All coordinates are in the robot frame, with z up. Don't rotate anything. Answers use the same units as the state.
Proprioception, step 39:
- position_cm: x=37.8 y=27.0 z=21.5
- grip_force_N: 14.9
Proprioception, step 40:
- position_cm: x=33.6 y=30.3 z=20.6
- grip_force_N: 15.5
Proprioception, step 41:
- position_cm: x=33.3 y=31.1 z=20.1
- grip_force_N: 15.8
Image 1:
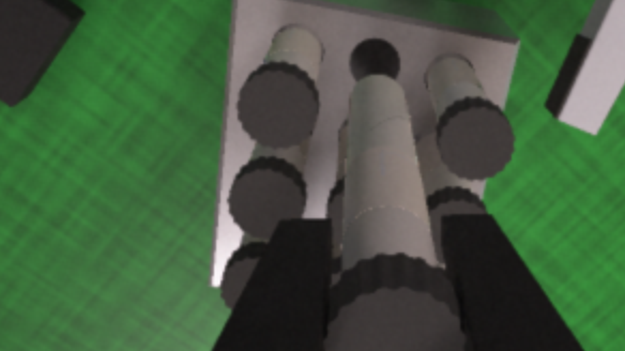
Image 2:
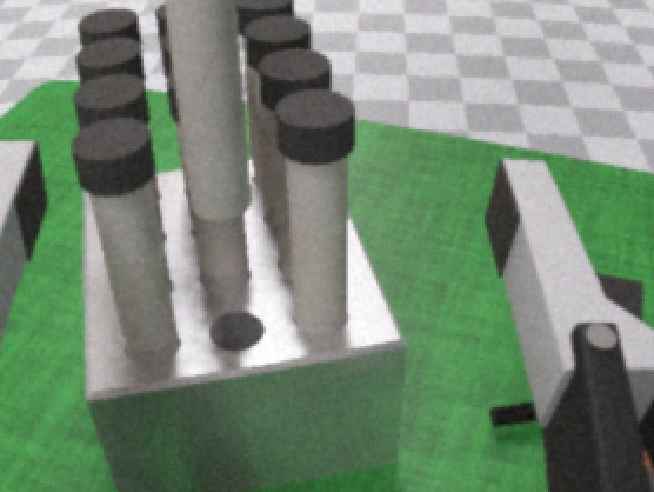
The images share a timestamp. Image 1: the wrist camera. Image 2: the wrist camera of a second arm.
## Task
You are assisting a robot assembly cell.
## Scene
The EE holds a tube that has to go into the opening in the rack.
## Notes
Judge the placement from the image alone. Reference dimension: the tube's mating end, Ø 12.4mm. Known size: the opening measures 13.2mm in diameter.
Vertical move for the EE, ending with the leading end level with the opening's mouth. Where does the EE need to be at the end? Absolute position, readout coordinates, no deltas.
x=33.3 y=31.1 z=16.5

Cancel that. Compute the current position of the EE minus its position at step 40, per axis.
x=-0.3 y=0.8 z=-0.5

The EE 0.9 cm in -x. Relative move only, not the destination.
x=-0.9 y=0.0 z=0.0

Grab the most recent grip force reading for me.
15.8 N
